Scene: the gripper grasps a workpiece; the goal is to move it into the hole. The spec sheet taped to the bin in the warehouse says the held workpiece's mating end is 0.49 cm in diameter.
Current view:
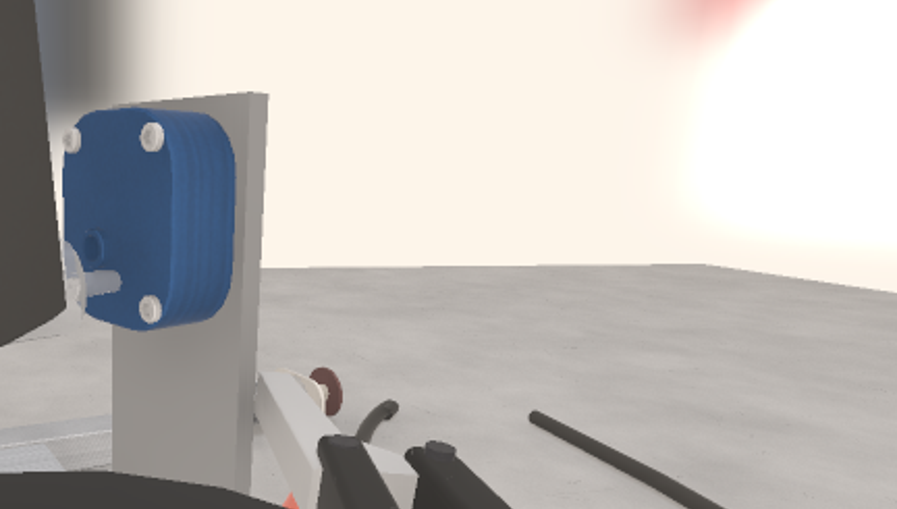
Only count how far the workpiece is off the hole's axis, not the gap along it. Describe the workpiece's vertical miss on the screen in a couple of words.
Too far down
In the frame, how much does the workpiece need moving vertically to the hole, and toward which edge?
6.7 mm, toward the top edge
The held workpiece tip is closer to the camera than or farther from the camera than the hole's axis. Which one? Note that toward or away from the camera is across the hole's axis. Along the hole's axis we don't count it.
closer
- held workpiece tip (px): (115, 281)
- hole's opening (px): (91, 248)
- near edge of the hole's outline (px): (98, 247)
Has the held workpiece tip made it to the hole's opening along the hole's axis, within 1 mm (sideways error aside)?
yes
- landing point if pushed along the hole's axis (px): (116, 280)
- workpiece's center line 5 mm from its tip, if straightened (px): (93, 283)
